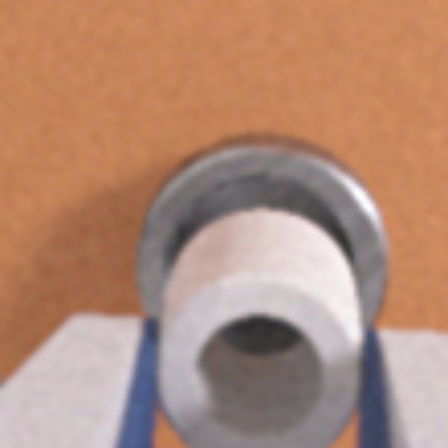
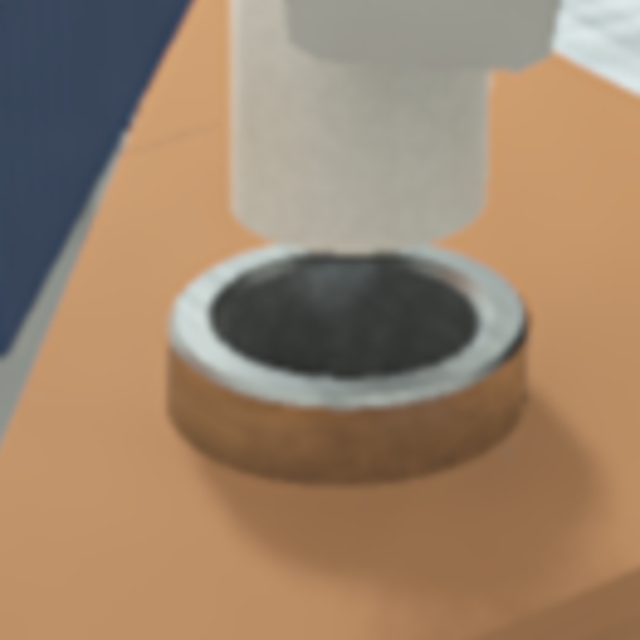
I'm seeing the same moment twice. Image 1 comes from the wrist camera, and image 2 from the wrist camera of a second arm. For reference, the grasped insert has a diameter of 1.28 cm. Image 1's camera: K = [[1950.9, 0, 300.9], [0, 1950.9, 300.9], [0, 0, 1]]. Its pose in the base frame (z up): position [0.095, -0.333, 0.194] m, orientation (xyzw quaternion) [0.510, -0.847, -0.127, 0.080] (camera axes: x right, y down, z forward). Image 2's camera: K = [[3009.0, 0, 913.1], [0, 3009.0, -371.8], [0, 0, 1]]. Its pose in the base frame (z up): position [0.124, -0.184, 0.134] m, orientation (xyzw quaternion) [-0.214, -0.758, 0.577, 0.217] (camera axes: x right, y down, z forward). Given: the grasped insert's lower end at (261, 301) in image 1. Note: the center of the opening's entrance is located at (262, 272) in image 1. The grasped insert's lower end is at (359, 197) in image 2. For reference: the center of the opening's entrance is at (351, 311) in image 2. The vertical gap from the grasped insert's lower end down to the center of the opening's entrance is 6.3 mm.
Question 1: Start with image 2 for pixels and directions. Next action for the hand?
It's lined up and straight, so push it straight in.
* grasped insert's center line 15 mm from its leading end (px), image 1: (259, 369)
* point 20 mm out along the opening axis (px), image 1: (258, 363)
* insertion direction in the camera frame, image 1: [-0.01, -0.30, 0.95]
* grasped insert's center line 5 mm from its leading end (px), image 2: (361, 106)
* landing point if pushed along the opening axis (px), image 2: (355, 311)
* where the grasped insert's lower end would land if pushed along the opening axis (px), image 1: (262, 274)
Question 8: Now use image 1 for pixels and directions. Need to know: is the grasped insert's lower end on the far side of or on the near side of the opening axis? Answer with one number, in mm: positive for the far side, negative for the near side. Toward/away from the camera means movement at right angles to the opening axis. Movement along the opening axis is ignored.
+0.2
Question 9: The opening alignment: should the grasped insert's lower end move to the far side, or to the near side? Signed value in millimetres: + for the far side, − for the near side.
-0.2
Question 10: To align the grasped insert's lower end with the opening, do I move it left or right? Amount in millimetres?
0.0 mm
